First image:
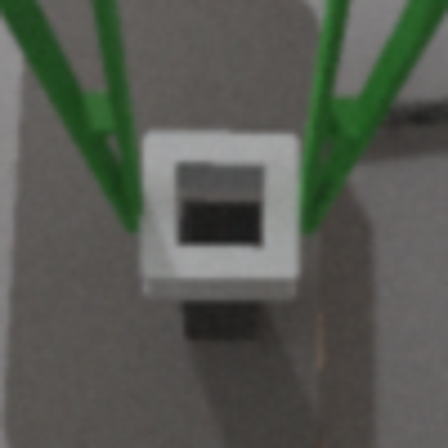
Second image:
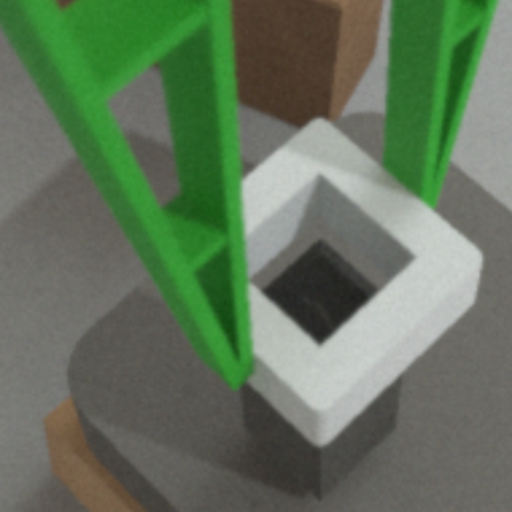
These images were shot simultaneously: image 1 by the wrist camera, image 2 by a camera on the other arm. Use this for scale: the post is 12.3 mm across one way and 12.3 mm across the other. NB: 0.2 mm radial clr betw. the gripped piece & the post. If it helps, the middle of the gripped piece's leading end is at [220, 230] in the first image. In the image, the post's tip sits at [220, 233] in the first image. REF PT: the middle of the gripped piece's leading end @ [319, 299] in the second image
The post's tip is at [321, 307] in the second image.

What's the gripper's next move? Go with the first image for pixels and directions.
It's lined up and straight, so slide it straight on.
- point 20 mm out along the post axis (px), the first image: [220, 173]
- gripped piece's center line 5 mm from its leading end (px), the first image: [220, 216]
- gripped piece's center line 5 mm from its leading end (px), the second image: [319, 276]
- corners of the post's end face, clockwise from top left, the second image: [260, 307], [320, 253], [381, 307], [321, 363]
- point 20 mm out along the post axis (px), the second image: [321, 210]
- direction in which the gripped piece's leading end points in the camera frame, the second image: [0.00, 0.52, 0.85]
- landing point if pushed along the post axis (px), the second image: [319, 305]
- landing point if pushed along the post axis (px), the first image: [220, 234]
